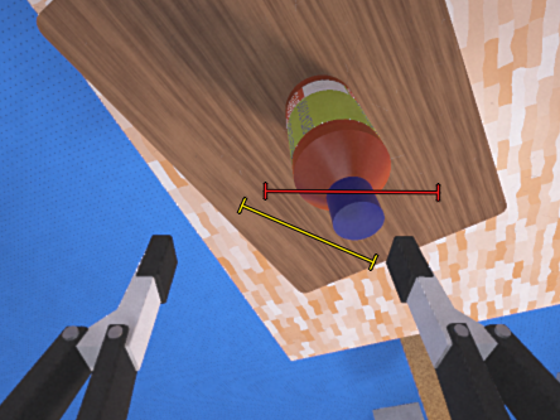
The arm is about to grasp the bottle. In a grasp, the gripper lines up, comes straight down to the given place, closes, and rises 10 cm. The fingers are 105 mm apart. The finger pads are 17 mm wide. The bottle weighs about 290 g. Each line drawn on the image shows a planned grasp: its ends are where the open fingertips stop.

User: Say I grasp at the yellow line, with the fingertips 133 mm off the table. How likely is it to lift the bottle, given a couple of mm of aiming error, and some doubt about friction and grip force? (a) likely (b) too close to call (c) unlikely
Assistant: c
